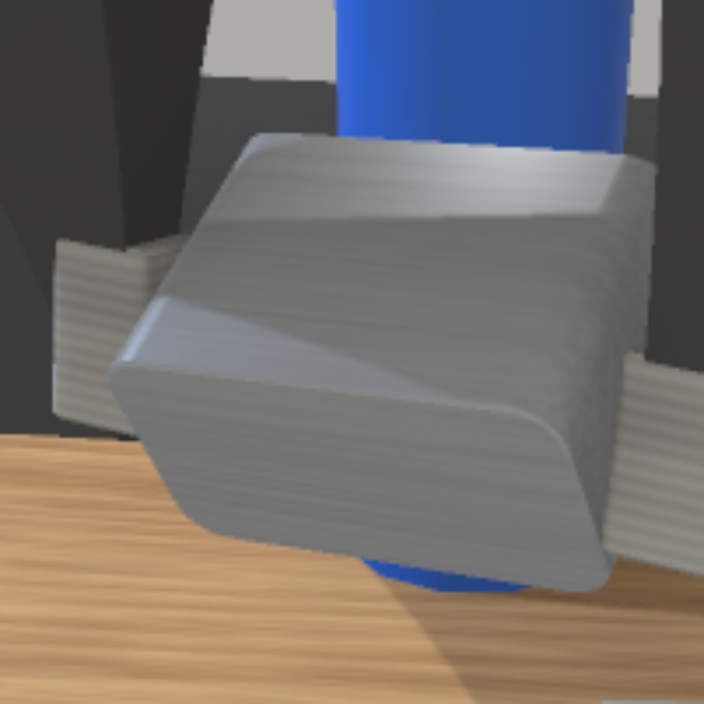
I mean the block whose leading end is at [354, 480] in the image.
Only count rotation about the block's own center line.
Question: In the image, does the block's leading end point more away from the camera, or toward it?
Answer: toward
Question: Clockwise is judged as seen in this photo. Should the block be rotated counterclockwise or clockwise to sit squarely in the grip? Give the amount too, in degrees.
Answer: 5.2 deg clockwise
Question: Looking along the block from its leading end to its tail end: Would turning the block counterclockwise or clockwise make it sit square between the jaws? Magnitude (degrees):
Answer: 5.2 deg clockwise
